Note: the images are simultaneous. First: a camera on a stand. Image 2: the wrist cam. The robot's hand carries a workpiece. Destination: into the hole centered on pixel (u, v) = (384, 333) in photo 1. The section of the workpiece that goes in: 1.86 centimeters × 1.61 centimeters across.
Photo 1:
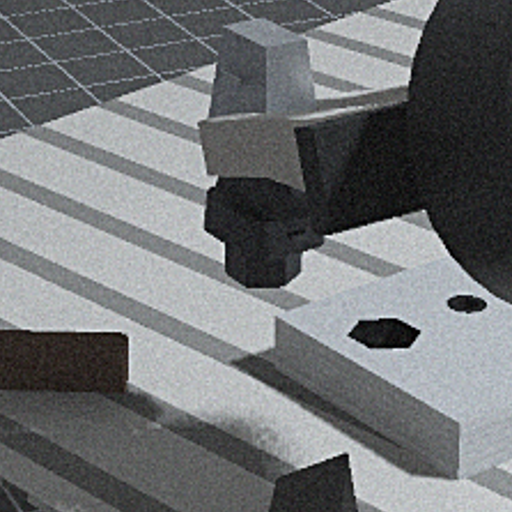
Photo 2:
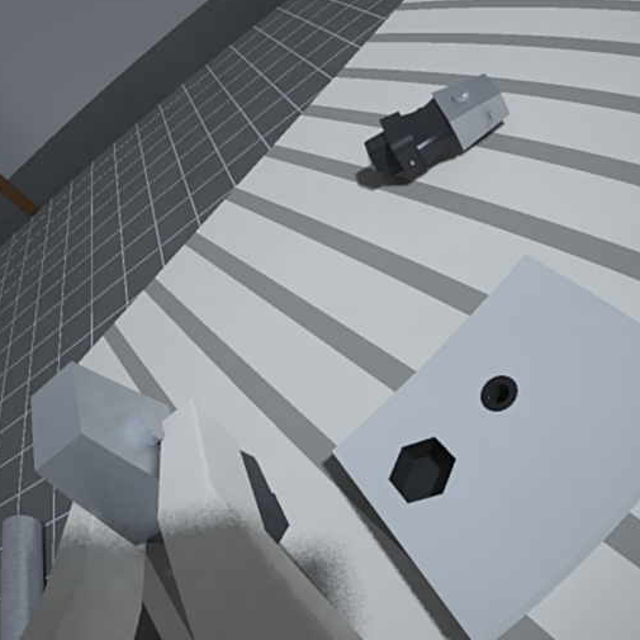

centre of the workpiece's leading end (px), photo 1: [263, 274]
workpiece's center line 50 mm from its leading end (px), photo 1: [264, 78]
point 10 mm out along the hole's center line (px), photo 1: [385, 297]
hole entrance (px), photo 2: [421, 469]
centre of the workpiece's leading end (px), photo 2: [256, 528]
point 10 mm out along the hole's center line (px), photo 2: [408, 456]
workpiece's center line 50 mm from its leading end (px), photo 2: [101, 442]
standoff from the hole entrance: 26.4 mm
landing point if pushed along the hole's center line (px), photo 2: [310, 554]
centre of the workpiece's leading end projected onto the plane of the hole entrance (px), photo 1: [263, 371]

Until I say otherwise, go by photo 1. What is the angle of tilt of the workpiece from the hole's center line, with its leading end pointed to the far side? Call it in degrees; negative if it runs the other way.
0

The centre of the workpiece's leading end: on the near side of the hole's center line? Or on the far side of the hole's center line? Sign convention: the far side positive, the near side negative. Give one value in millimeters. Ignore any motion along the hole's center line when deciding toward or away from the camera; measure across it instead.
-21.8

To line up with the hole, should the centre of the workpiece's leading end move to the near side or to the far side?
far side

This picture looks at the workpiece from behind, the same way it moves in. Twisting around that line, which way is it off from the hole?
Clockwise.

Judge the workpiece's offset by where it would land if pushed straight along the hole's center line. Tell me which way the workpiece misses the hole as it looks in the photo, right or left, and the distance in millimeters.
Left, 29.6 millimeters
